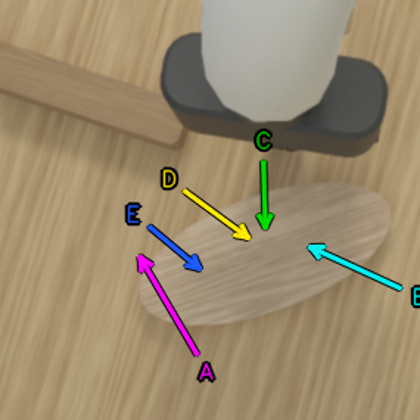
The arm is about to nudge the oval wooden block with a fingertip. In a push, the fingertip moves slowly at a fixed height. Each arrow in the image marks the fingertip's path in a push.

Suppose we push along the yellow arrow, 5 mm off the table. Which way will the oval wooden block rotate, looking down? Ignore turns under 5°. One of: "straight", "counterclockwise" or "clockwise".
straight
